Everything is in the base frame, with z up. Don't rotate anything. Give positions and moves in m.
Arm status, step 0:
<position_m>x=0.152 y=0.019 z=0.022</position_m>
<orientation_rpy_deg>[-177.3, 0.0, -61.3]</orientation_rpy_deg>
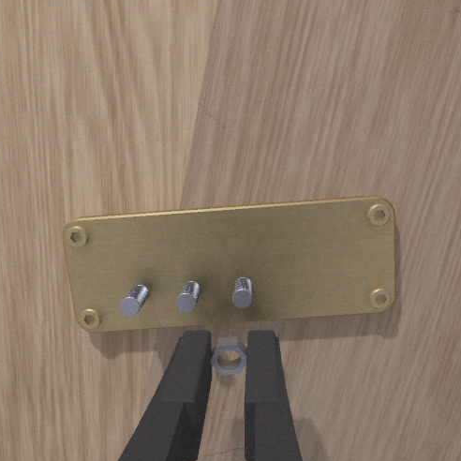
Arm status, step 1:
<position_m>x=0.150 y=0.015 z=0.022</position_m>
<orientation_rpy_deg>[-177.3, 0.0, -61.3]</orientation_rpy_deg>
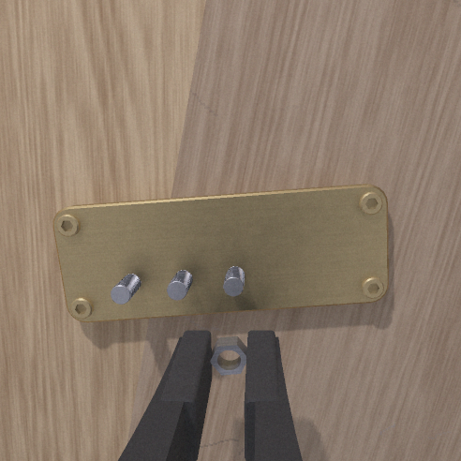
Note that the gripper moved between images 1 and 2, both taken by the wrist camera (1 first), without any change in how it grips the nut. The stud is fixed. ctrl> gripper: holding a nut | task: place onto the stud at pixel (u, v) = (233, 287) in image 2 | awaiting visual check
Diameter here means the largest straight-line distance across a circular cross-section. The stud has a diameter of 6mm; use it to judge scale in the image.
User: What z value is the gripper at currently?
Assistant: 0.022
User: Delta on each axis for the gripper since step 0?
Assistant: x=-0.002 y=-0.004 z=0.000
